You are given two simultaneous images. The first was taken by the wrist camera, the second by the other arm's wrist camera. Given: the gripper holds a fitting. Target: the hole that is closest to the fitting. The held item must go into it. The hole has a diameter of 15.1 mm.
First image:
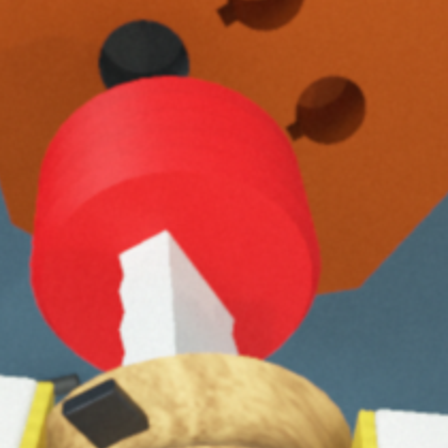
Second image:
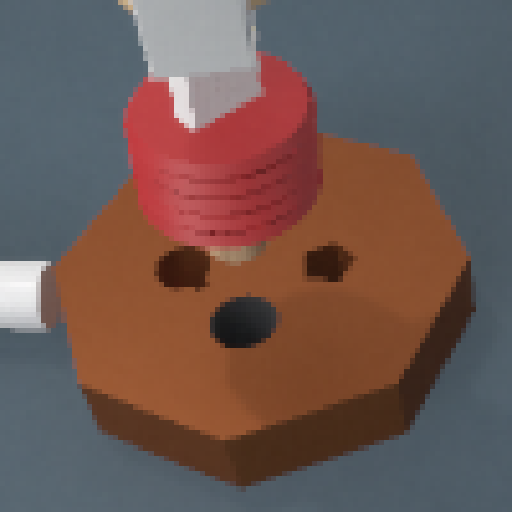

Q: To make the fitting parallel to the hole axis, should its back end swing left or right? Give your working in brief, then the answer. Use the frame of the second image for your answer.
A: Tip at (237, 240)
30 mm back along its center line: (222, 130)
If it were straight, that would be at (207, 131)
The difference has a component of 14.5 px right
At about 5.29 px/mm, that's 14.5 / 5.29 = 2.7 mm
Its back end leans asin(2.7 / 30) = 5° that way, so its tip points left
So: Left

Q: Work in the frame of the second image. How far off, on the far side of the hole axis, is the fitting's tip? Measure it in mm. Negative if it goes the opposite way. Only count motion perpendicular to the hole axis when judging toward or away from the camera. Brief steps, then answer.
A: The second image: tip at (237, 240), hole at (243, 321)
The first image: tip at (167, 139), hole at (144, 65)
Let g be the gap along the axis, d the offset away from the second image's camera, and s the offset to the right in the second image
s ≈ 3.4 mm
In the second image it looks 16.4 mm out along the axis: 0.67 g + 0.75 d - 0.01 s = 16.4
In the first image it looks 2.5 mm across the axis (right is positive): 1.0 d + 0.05 s = 2.5
Solving: g = 21.9 mm, d = 2.3 mm
So: 2.3
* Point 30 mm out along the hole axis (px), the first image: (150, 142)
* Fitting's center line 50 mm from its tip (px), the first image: (184, 359)
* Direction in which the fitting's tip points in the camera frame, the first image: [-0.10, -0.68, 0.72]
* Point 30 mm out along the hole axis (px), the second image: (215, 225)
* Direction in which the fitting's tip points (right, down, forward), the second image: [0.06, 0.83, 0.55]
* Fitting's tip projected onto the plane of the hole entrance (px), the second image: (256, 309)
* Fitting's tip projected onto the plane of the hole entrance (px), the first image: (161, 84)
